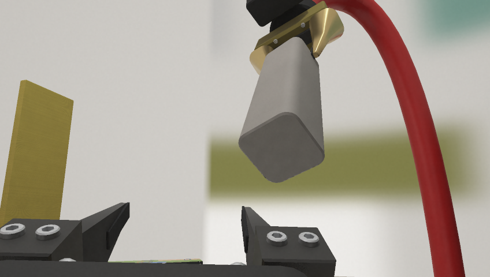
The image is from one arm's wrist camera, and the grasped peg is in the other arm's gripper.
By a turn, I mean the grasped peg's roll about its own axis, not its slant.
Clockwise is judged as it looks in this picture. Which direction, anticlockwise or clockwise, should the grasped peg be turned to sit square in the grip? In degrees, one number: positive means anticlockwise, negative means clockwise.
-4
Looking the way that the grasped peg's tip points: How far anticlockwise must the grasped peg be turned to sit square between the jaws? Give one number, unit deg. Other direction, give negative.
4
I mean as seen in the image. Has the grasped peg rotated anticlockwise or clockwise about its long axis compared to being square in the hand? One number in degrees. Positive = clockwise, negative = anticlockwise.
-4
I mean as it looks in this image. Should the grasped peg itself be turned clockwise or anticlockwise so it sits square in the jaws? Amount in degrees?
4 deg clockwise
